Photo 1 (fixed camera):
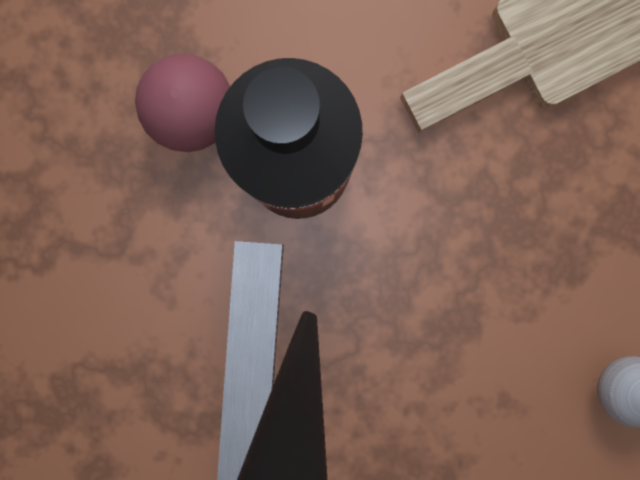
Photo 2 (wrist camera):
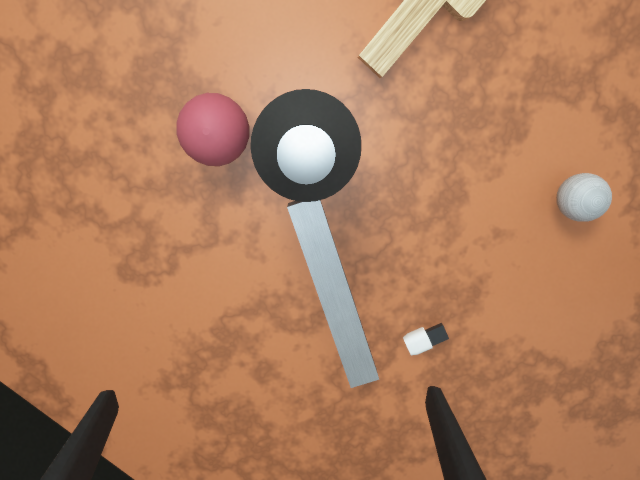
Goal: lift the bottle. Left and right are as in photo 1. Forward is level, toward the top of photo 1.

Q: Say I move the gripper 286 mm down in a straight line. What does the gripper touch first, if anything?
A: The bottle
